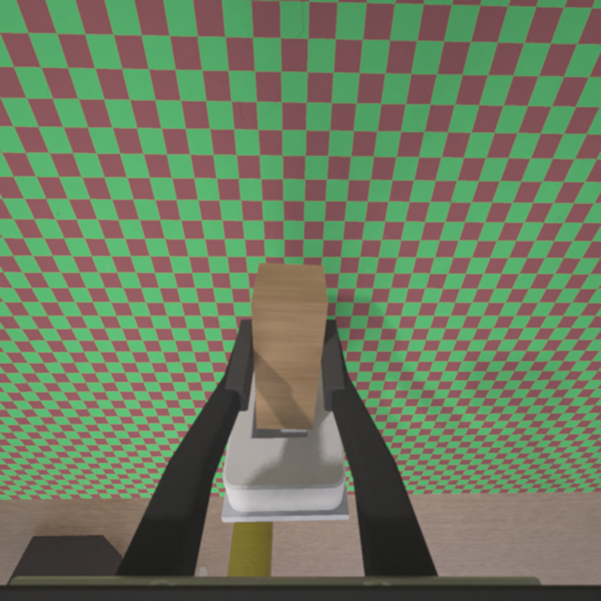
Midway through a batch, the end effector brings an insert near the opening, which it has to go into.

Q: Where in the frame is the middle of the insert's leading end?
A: (285, 405)
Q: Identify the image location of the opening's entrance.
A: (280, 412)
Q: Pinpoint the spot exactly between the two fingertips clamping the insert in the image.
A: (288, 330)
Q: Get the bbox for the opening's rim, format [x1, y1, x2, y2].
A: [251, 390, 308, 437]
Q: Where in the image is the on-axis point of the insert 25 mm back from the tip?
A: (287, 370)
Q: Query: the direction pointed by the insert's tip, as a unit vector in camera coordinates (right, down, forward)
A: [-0.05, 0.82, 0.58]
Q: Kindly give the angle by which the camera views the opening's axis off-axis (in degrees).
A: 35
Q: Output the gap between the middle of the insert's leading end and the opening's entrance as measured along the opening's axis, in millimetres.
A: 3
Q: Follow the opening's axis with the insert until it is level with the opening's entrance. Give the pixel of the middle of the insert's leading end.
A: (285, 409)
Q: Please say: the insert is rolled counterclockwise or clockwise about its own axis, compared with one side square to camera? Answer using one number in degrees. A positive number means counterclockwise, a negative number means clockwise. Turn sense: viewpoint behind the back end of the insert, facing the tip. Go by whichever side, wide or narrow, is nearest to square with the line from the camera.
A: 0
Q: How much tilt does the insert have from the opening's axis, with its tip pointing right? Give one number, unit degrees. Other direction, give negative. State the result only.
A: -3
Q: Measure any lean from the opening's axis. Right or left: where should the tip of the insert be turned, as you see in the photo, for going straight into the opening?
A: right
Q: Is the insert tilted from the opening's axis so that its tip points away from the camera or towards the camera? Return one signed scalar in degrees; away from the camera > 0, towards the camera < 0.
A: -1
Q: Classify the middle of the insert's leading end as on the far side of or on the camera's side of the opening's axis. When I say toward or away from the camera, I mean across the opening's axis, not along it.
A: far side
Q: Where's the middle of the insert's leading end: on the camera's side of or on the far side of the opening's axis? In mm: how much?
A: 1 mm to the far side
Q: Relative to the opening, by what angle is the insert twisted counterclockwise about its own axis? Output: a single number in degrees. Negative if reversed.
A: -1
